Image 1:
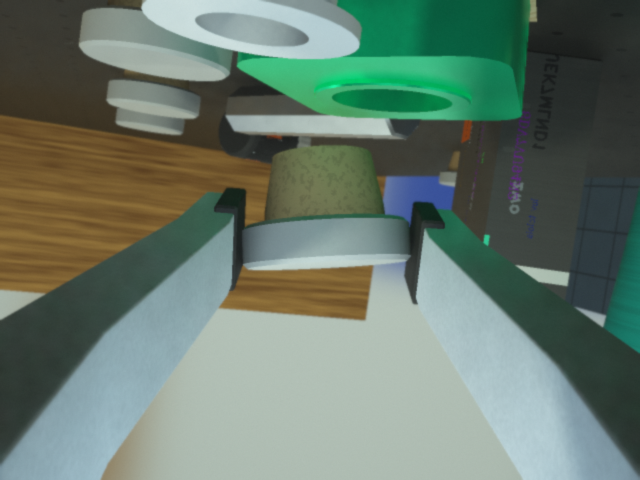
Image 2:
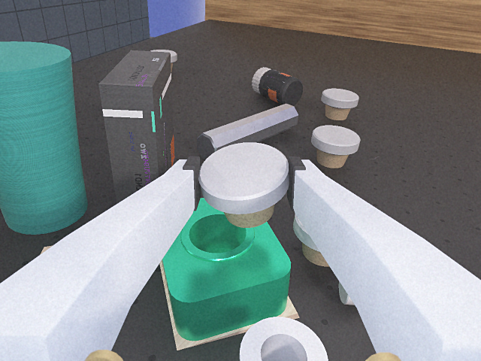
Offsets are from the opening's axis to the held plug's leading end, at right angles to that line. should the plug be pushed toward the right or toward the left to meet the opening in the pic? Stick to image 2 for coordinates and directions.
toward the left
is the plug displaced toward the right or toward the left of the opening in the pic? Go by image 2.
toward the right
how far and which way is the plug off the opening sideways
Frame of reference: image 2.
15 mm right
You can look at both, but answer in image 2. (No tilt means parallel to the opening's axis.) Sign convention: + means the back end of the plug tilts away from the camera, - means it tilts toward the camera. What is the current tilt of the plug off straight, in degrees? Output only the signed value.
-6
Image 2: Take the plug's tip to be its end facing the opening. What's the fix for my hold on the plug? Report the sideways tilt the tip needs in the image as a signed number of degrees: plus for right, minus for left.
-7°
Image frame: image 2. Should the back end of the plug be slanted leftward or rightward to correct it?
It should be slanted rightward.
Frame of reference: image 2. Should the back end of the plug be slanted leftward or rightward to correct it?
It should be slanted rightward.
